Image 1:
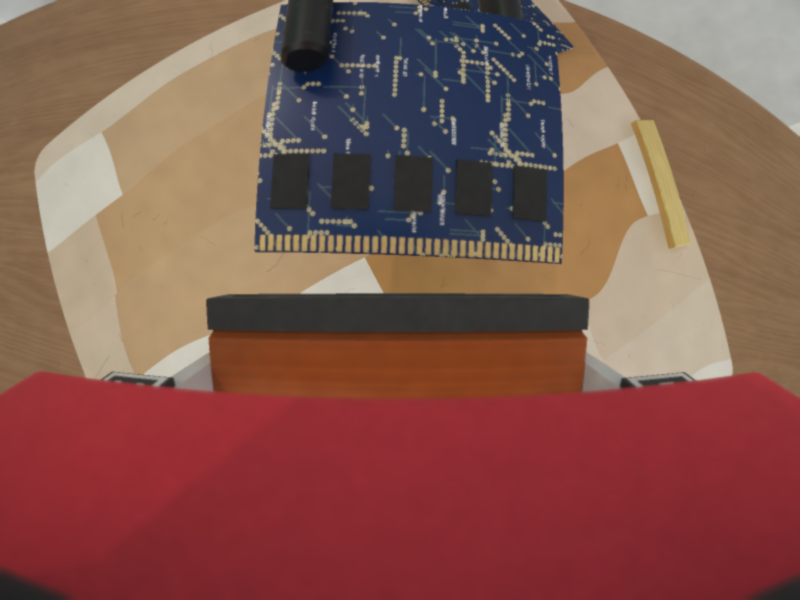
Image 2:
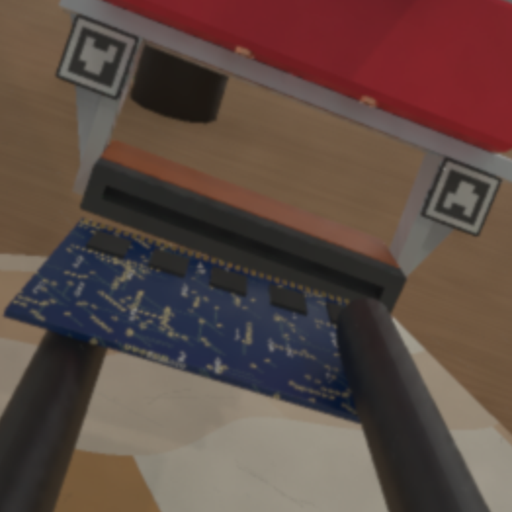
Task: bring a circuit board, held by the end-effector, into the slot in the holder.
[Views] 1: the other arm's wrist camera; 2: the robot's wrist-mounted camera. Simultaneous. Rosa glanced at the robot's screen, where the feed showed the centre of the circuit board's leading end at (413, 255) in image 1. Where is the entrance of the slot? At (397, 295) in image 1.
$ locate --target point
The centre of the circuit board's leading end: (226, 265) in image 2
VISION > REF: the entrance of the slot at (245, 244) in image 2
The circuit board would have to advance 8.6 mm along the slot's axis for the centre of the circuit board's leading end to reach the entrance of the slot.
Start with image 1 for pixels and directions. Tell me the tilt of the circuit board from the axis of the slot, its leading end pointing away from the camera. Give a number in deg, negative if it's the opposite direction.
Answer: 1
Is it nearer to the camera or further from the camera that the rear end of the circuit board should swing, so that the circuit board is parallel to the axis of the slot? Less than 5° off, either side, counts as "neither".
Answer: neither
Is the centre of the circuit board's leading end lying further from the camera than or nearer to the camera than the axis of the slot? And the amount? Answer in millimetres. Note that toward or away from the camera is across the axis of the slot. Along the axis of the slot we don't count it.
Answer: Further, 4.4 mm
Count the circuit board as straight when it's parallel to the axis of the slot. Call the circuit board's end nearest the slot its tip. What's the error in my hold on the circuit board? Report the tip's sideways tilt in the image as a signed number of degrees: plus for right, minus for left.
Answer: -2°
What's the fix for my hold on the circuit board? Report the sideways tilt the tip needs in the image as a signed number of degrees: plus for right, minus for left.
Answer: 2°
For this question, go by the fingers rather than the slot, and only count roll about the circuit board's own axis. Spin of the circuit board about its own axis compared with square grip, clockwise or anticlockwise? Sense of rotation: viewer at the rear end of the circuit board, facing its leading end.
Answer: Clockwise
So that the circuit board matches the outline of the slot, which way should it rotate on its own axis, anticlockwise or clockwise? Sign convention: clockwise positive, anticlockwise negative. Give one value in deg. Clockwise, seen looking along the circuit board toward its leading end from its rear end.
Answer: 4
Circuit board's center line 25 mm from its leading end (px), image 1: (417, 149)
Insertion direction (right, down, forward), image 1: [0.00, 0.99, 0.11]
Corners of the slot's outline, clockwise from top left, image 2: (106, 185), (385, 287), (379, 300), (101, 199)
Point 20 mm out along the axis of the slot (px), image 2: (247, 268)
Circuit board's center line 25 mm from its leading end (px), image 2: (222, 297)
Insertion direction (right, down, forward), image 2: [0.00, -0.29, 0.96]
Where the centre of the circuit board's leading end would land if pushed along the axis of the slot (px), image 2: (226, 254)
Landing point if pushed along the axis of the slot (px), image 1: (413, 293)
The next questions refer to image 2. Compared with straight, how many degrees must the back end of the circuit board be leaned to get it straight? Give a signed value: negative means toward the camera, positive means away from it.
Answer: +2°
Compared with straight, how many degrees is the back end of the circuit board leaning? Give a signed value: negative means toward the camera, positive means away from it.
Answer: -2°
